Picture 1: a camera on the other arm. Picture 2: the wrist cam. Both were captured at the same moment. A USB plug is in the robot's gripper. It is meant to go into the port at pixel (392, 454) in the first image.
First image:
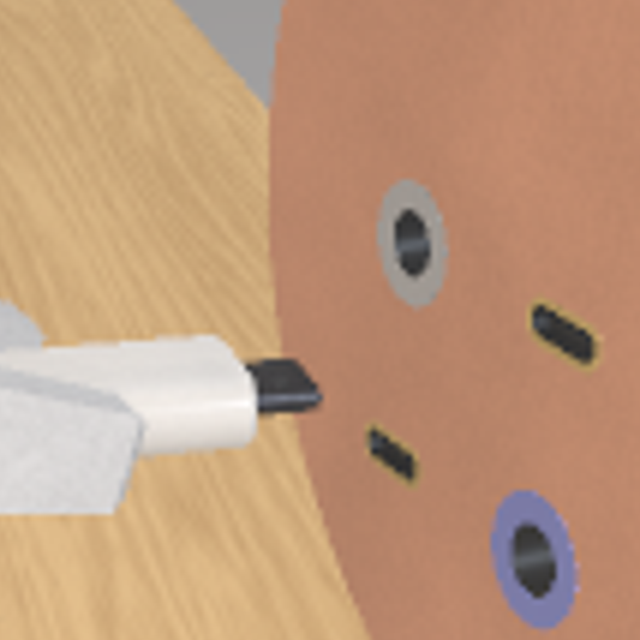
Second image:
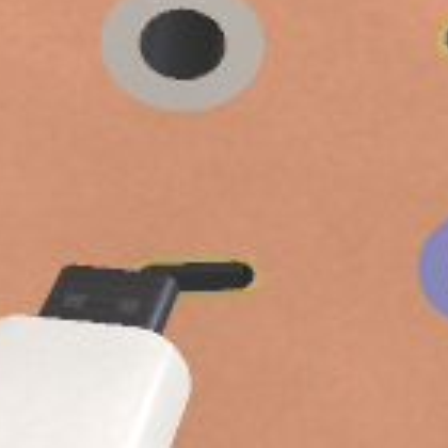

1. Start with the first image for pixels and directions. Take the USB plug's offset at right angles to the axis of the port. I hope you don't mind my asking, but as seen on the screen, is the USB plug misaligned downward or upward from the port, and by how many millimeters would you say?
Upward, 8 mm
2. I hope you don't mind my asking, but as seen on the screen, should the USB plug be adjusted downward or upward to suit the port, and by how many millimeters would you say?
Downward, 8 mm
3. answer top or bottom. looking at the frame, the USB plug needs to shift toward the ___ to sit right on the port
bottom
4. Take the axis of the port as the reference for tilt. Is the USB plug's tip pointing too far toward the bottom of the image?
Yes
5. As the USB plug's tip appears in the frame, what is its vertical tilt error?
Tip tilted down
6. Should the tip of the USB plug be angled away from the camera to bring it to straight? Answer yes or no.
yes
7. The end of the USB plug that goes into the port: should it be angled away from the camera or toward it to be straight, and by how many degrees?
Away from the camera, 9°
